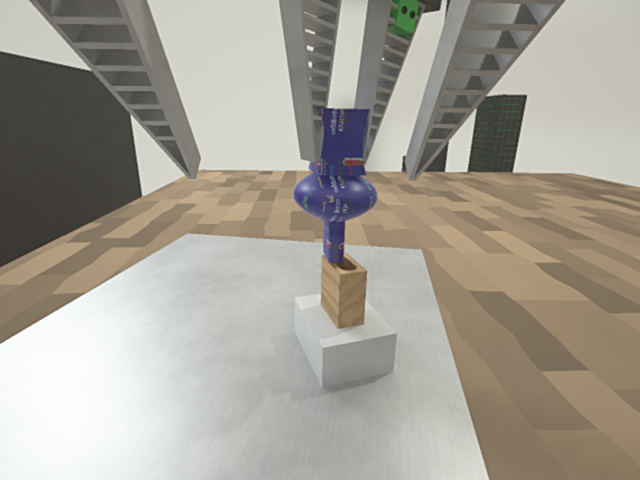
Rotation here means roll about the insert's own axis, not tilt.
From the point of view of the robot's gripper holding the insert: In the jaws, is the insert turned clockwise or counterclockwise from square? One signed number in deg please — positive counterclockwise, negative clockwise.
-30.2
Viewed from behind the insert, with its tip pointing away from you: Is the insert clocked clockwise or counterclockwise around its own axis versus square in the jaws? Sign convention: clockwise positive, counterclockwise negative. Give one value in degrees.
+30.2
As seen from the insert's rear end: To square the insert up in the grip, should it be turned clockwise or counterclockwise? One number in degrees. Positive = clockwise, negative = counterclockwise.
-30.2
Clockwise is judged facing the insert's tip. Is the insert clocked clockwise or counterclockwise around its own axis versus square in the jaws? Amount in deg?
Counterclockwise, 30.2°
